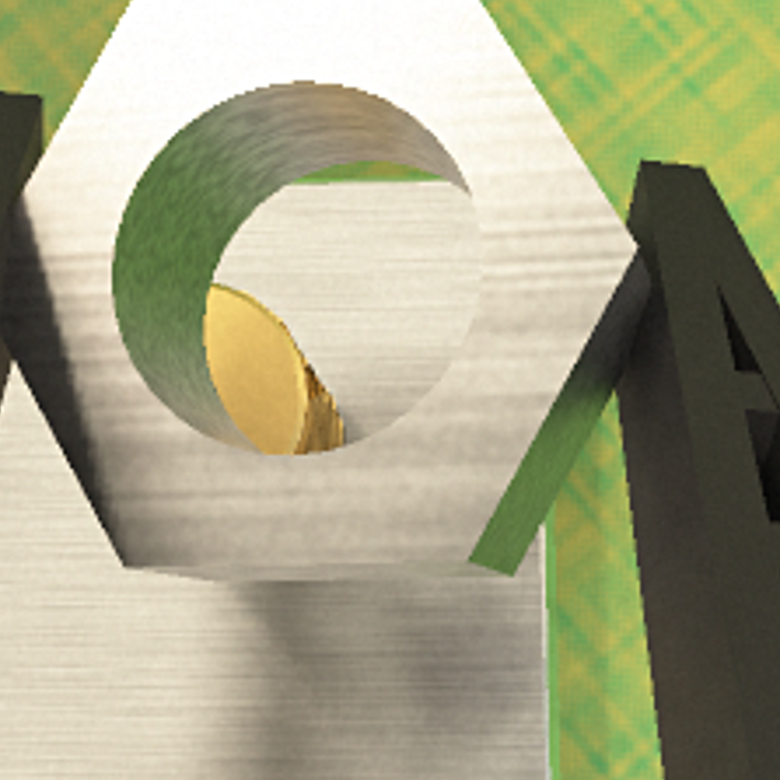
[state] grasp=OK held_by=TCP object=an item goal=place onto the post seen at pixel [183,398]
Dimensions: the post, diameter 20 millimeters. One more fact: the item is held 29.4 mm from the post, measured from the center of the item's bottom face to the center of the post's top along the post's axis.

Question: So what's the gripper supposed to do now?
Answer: Swing the item's back end 9 degrees right, pivoting on its leading end. Move the item 16 mm left and 1 mm down in the image. Then push it straight on.

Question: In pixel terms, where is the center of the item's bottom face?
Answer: (362, 320)

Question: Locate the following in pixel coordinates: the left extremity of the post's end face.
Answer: (68, 399)

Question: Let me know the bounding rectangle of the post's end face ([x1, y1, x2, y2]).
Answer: [68, 285, 297, 514]

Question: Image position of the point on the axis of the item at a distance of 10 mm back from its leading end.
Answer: (324, 289)

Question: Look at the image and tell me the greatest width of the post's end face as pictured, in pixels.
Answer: 233

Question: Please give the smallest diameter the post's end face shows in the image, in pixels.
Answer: 225

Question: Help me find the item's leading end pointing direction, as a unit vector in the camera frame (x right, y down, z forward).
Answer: [0.19, 0.19, 0.96]

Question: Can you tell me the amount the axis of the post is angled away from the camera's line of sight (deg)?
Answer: 12

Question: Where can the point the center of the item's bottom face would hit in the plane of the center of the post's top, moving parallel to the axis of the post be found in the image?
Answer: (389, 386)
